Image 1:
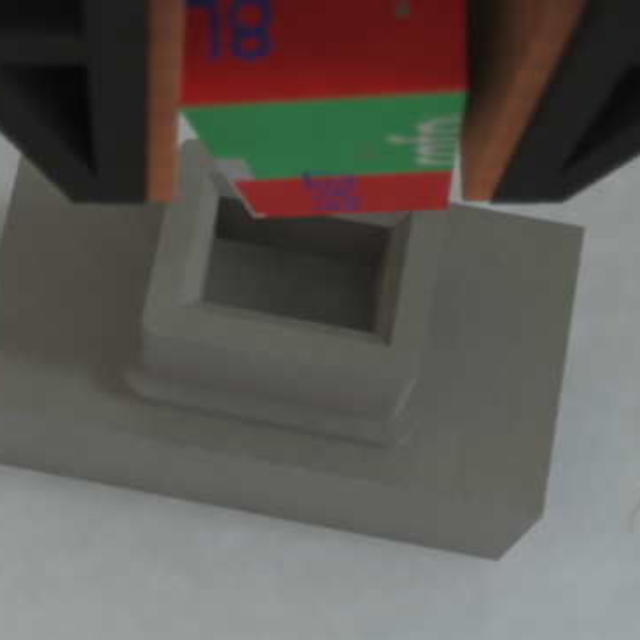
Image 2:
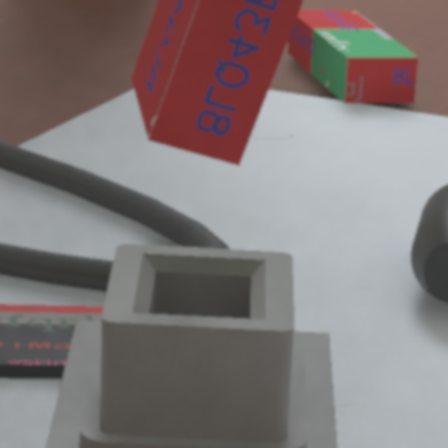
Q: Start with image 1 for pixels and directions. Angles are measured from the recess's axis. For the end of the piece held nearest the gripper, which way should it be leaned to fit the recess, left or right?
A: right
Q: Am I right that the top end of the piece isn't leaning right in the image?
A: Yes
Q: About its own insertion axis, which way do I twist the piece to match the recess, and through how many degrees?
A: Clockwise, through 11.3 degrees.
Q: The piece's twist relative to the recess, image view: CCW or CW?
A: CCW
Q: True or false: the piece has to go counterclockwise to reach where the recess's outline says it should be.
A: False.
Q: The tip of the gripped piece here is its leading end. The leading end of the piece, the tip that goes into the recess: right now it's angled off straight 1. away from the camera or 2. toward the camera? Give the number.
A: 1
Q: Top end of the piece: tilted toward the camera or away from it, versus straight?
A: Toward
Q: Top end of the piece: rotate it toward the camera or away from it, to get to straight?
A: Away
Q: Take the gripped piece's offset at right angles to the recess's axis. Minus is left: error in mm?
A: 2.1 mm
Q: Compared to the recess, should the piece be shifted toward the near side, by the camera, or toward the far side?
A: Toward the near side, 2.6 mm.
